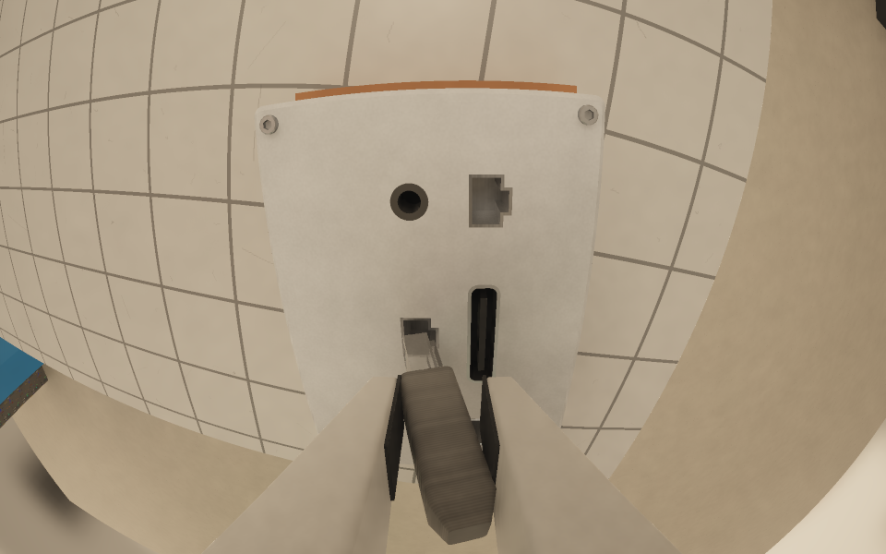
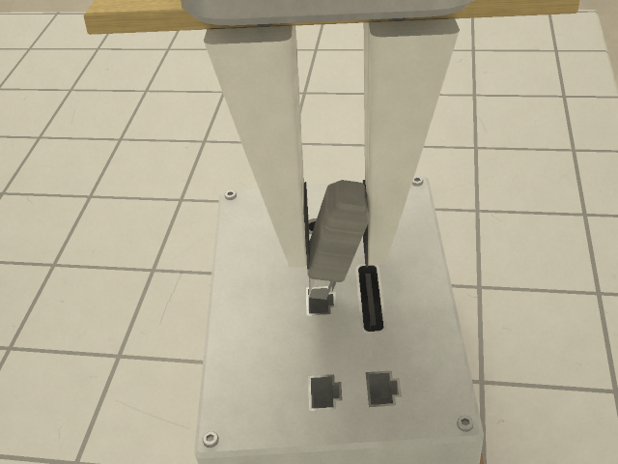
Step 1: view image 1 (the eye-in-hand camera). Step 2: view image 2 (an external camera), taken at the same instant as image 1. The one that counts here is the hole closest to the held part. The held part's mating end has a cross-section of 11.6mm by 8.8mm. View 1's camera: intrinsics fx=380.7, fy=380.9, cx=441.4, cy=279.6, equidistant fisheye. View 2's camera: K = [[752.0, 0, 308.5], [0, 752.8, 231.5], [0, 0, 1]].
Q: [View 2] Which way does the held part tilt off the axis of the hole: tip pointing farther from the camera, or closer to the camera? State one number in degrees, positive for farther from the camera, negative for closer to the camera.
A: 11
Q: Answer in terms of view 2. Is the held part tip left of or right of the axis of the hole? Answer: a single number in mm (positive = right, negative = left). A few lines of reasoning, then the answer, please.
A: Tip at (317, 285), hole at (318, 300)
Gap along the axis ≈ 7.2 mm
Pushed straight in, it lands at (318, 298)
Its miss has a component of 1.0 px right
Scale that way ≈ 2.65 px/mm
Offset = 1.0 / 2.65 = 0.4 mm
Answer: 0.4
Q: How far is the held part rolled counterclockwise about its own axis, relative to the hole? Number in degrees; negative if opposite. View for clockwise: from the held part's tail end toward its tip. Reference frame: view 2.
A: -1
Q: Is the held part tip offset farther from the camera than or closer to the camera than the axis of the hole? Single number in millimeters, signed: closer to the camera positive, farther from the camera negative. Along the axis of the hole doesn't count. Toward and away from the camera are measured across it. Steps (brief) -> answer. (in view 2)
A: View 2: tip at (317, 285), hole at (318, 300)
View 1: tip at (415, 348), hole at (416, 338)
Let g be the gap along the axis, d the offset away from view 2's camera, and s the offset to the right in view 2
s ≈ 0.4 mm
In view 2 it looks 5.6 mm out along the axis: 0.66 g + 0.75 d = 5.6
In view 1 it looks 3.0 mm out along the axis: 0.55 g - 0.81 d - 0.2 s = 3.0
Solving: g = 7.2 mm, d = 1.1 mm
Answer: -1.1
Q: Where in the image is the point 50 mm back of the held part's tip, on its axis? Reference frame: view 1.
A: (462, 514)
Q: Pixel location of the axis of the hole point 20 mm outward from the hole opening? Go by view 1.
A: (409, 380)
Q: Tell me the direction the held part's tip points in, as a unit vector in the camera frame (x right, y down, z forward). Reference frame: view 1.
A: [-0.23, -0.54, 0.81]
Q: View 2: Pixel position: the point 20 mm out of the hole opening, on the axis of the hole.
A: (314, 263)
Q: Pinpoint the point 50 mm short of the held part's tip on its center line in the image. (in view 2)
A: (348, 201)
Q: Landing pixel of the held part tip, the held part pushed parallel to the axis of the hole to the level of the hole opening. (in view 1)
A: (417, 335)
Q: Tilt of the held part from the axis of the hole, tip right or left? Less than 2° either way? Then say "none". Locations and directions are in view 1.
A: left
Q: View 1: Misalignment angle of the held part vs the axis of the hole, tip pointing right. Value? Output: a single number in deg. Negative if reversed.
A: -17
